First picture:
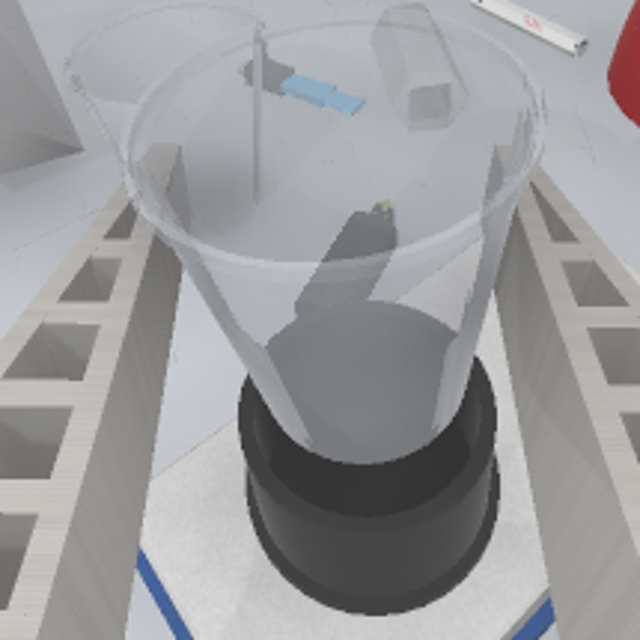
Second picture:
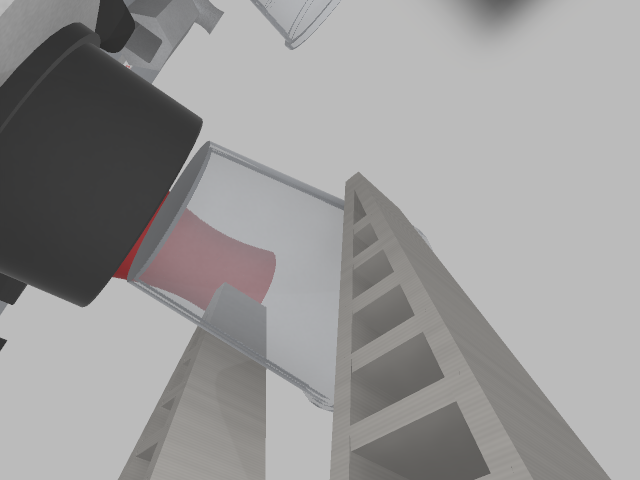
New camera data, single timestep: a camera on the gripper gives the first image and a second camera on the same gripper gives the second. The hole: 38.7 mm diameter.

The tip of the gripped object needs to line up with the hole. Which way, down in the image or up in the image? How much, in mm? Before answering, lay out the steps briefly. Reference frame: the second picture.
Tip at (168, 209), hole at (144, 209)
Gap along the axis ≈ 4.3 mm
Pushed straight in, it lands at (149, 198)
Its miss has a component of 11.7 px up in the image
Scale that way ≈ 4.85 px/mm
Offset = 11.7 / 4.85 = 2.4 mm
So: down, 2.4 mm
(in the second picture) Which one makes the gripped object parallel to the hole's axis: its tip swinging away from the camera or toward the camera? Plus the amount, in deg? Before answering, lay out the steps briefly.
Tip at (168, 209)
30 mm back along its center line: (282, 269)
If it were straight, that would be at (279, 272)
The difference has a component of 0.9 px toward the camera
At about 1.57 px/mm, that's 0.9 / 1.57 = 0.6 mm
Its tail end leans asin(0.6 / 30) = 1° that way, so its tip points away from the camera
So: toward, 1°
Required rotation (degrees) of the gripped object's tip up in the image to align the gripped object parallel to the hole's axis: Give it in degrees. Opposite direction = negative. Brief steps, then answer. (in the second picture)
Tip at (168, 209)
30 mm back along its center line: (282, 269)
If it were straight, that would be at (279, 272)
The difference has a component of 4.0 px up in the image
At about 4.13 px/mm, that's 4.0 / 4.13 = 1.0 mm
Its tail end leans asin(1.0 / 30) = 2° that way, so its tip points down in the image
So: 2
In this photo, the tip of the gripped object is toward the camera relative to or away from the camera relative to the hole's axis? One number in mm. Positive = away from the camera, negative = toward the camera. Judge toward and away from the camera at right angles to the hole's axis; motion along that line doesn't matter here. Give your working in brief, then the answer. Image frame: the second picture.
The second picture: tip at (168, 209), hole at (144, 209)
The first picture: tip at (363, 366), hole at (365, 401)
Let g be the gap along the axis, d the offset away from the second picture's camera, and s the offset downward in the second picture
s ≈ -2.4 mm
In the second picture it looks 4.1 mm out along the axis: 1.0 g - 0.08 d = 4.1
In the first picture it looks 5.6 mm out along the axis: 0.52 g + 0.64 d - 0.56 s = 5.6
Solving: g = 4.3 mm, d = 3.1 mm
So: 3.1
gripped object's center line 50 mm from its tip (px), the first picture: (331, 141)
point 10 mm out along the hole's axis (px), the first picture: (362, 367)
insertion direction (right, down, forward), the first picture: [0.09, 0.78, 0.63]
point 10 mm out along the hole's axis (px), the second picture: (187, 233)
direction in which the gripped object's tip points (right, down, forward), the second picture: [-0.78, -0.47, -0.41]
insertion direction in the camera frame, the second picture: [-0.76, -0.50, -0.42]
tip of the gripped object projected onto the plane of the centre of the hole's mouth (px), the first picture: (364, 381)
